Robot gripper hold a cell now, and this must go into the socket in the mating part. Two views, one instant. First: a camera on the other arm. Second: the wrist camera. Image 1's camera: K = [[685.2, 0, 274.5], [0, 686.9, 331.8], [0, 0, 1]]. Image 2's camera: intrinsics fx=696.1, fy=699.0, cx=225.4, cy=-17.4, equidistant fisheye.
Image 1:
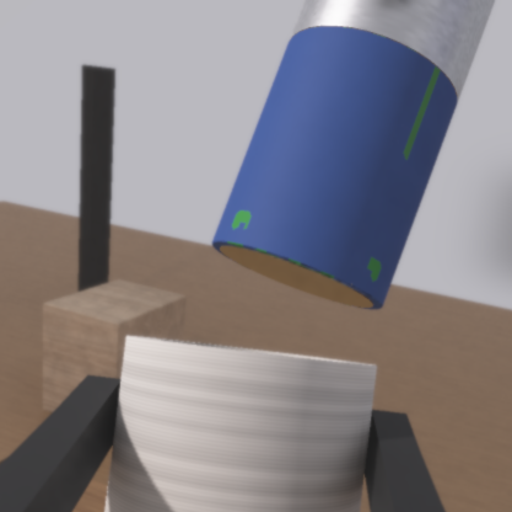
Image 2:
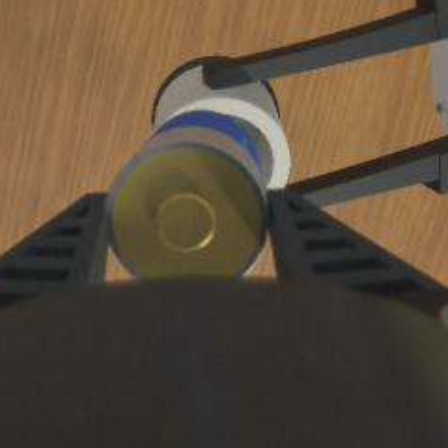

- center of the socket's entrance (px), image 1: (252, 350)
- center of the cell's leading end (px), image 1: (295, 278)
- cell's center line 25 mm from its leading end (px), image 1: (343, 151)
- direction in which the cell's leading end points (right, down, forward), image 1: [-0.35, 0.93, -0.05]
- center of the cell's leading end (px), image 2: (201, 166)
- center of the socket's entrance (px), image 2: (219, 165)
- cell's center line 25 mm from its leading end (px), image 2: (196, 184)
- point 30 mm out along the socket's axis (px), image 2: (223, 209)
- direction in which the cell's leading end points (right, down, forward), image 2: [0.02, 0.08, 1.00]
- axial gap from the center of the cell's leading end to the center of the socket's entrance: 13.9 mm
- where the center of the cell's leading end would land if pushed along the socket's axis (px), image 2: (201, 148)
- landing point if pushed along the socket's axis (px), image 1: (286, 354)
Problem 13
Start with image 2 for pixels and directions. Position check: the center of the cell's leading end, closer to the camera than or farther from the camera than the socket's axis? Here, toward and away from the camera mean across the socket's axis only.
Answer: closer
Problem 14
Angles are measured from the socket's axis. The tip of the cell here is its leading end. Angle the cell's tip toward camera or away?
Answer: toward
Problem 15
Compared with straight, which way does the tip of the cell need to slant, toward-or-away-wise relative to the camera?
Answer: Toward the camera
